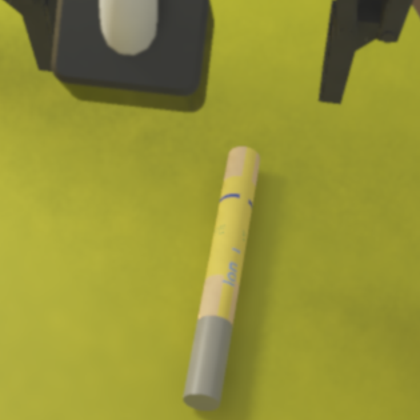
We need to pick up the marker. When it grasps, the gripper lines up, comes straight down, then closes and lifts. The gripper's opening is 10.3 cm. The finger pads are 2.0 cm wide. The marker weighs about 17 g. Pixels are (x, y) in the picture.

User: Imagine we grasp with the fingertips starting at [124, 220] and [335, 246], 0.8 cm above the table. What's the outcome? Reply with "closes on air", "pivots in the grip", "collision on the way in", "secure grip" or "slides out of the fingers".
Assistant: secure grip
